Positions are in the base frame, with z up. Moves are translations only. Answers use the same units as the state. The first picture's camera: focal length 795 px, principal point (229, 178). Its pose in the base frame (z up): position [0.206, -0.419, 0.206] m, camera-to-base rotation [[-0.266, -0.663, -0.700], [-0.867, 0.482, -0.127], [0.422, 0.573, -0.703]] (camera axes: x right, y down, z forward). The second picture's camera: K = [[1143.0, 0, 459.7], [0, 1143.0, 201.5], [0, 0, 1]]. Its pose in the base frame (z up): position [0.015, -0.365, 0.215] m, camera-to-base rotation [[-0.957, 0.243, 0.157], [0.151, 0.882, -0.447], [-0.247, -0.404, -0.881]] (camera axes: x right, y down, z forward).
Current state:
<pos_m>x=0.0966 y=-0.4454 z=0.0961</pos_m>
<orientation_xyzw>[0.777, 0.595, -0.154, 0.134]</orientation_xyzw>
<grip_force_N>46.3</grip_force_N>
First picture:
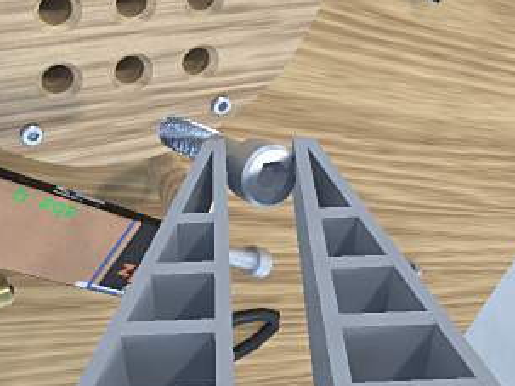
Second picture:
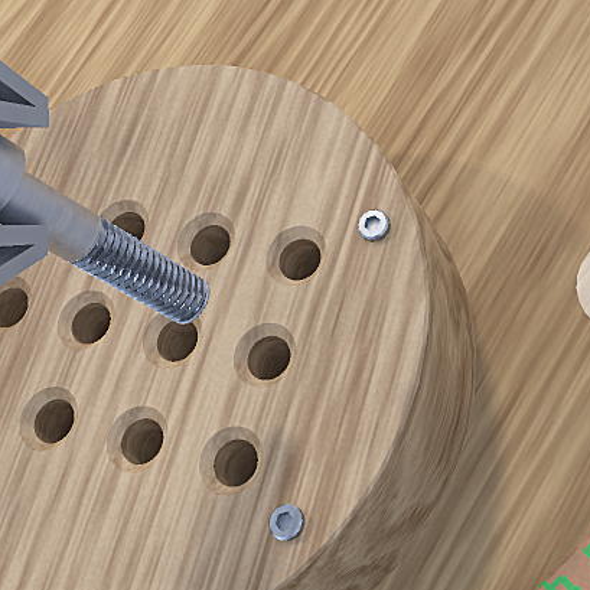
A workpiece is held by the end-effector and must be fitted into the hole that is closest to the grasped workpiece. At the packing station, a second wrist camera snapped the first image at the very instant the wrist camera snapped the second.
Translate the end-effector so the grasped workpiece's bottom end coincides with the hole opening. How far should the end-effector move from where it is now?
x=0.0000 y=0.0001 z=-0.0282

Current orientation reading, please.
[0.777, 0.595, -0.154, 0.134]
